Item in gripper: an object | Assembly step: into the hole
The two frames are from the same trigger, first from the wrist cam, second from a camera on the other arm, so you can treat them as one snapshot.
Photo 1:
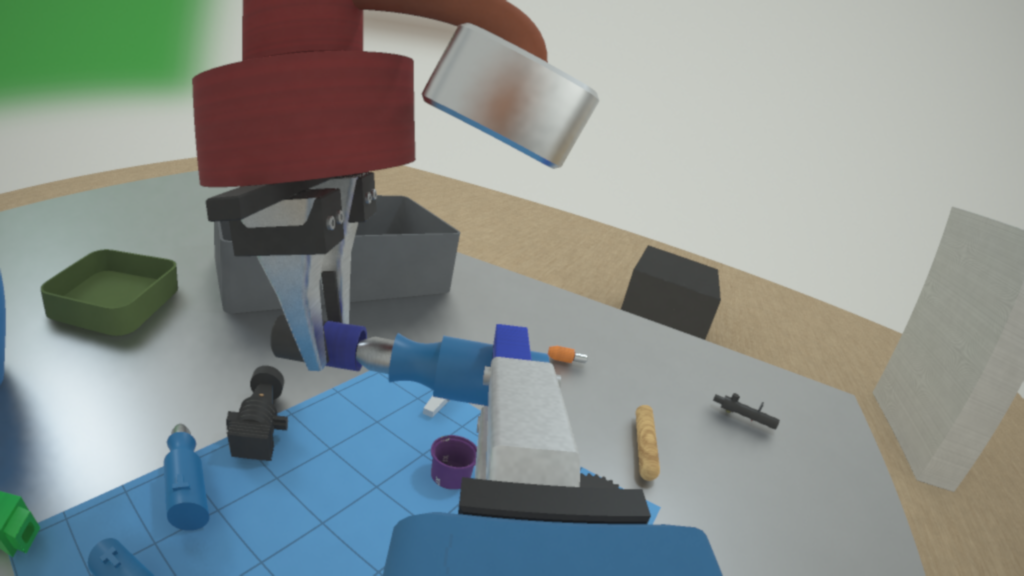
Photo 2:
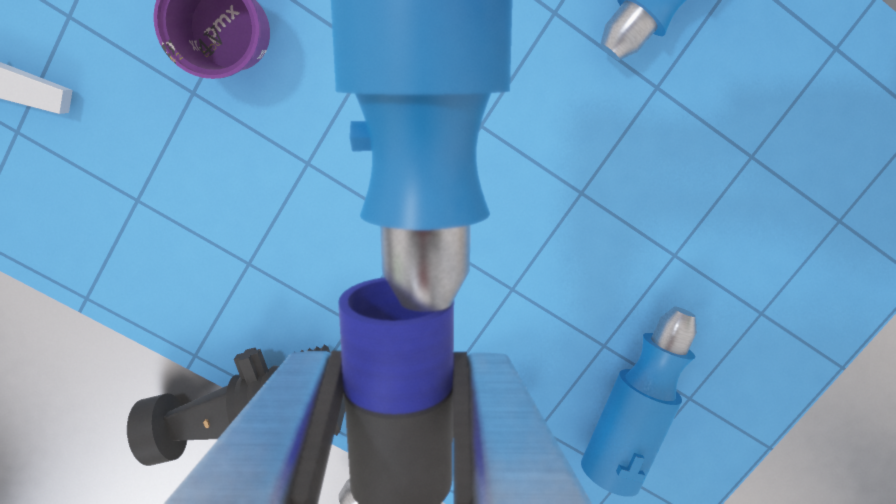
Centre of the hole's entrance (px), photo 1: (361, 349)
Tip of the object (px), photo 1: (359, 350)
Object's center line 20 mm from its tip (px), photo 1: (410, 361)
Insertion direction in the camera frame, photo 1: [-0.99, -0.13, -0.06]
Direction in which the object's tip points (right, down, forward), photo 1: [-0.98, -0.18, -0.09]
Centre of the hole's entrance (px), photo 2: (396, 298)
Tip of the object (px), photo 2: (426, 301)
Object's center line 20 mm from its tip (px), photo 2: (424, 167)
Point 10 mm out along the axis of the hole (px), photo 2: (395, 236)
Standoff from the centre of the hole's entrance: 0.4 mm
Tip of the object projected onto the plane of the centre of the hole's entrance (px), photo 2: (426, 303)
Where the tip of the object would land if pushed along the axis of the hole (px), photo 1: (358, 350)

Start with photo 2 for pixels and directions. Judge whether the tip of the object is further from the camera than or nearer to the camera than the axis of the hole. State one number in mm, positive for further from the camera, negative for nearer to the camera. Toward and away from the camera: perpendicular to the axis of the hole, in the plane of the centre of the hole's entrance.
-2.1

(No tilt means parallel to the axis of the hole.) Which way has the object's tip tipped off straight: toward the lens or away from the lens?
Toward the lens, by 4°.

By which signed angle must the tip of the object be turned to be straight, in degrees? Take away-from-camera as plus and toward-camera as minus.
+4°

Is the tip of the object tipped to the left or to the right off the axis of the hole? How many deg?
0°

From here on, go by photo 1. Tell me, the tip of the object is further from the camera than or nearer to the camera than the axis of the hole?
Nearer

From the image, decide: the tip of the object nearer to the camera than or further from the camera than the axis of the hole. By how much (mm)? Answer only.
Nearer, 4.9 mm
